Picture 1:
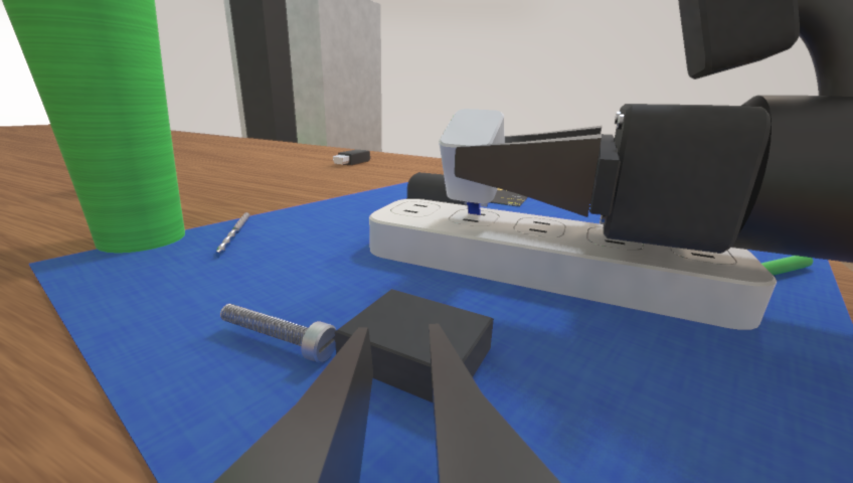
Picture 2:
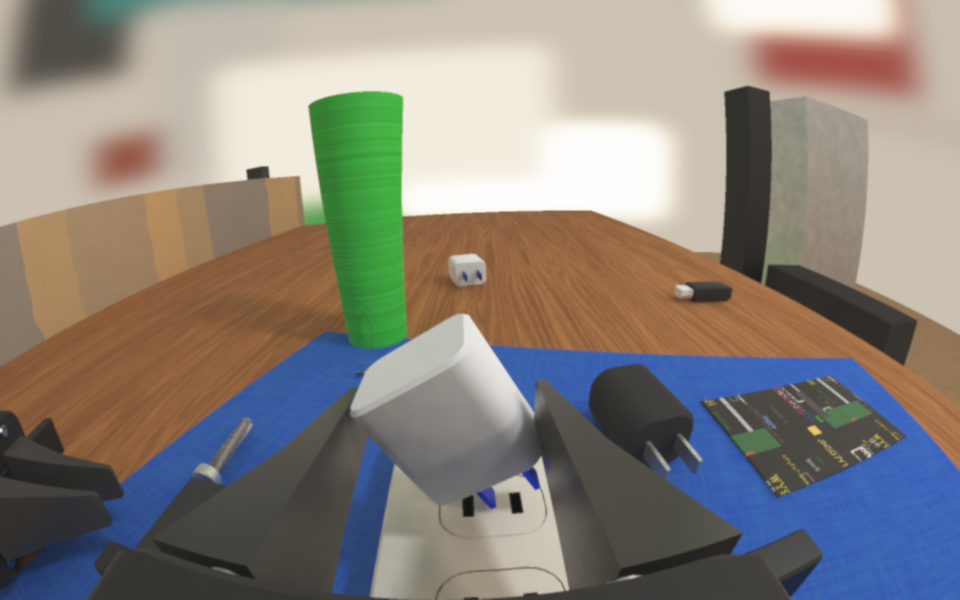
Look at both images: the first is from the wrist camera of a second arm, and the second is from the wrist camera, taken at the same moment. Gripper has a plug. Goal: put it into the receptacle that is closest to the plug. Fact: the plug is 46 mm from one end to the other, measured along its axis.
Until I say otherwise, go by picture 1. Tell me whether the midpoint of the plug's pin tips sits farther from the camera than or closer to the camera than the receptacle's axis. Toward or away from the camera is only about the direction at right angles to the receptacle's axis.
Farther
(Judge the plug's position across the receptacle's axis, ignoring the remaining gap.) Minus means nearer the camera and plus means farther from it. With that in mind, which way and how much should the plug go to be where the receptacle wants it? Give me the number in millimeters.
-5.8 mm
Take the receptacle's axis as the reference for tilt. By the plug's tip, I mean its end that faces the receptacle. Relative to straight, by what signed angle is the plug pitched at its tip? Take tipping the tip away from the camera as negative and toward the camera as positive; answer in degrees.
-28°
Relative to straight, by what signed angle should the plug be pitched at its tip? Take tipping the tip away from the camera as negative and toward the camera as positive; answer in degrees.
+28°
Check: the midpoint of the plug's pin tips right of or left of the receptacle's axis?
Right
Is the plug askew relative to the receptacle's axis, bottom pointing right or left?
Right
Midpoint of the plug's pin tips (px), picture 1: (477, 205)
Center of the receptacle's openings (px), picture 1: (474, 217)
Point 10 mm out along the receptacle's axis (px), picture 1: (475, 197)
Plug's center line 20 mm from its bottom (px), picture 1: (475, 174)
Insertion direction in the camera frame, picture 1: [-0.03, 0.93, 0.36]
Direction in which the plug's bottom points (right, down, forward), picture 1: [0.16, 0.66, 0.73]
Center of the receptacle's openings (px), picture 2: (492, 504)
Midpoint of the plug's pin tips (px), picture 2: (514, 491)
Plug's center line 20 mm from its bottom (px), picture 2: (474, 443)
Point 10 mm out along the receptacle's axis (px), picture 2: (491, 478)
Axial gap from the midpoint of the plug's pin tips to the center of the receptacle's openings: 4.5 mm
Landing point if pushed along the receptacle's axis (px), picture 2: (514, 502)
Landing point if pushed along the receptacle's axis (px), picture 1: (477, 214)
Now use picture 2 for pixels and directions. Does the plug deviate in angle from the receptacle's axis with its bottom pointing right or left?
Right
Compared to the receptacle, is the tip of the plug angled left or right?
Right.
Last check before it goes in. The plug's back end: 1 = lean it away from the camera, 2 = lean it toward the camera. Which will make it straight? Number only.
1
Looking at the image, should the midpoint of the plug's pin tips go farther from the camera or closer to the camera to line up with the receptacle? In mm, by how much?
0.7 mm closer
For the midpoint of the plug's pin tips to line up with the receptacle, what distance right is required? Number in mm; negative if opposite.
-6.0
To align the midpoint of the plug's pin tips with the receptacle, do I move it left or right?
Left
